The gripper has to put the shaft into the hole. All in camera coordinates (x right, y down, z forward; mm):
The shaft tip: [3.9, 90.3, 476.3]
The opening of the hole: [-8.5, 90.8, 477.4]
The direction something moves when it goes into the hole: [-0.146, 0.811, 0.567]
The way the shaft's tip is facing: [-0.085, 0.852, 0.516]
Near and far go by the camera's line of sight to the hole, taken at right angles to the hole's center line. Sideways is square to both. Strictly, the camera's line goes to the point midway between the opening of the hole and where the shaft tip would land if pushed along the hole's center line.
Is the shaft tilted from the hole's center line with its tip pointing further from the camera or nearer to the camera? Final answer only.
nearer
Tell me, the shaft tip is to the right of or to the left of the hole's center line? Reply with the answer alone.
right
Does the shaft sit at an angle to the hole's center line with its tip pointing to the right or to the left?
right
